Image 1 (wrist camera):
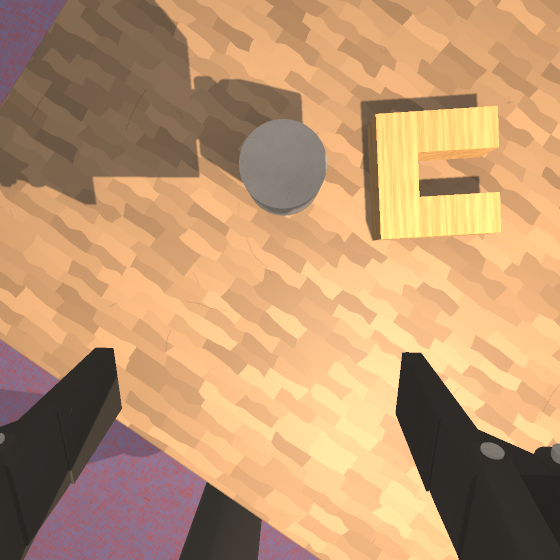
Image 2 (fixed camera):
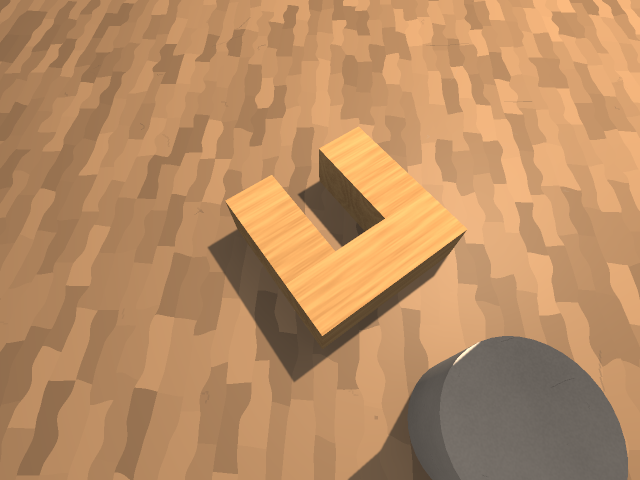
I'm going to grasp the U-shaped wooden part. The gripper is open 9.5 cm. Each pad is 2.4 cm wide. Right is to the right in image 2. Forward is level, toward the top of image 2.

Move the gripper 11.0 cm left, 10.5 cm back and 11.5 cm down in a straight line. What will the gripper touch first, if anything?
Nothing
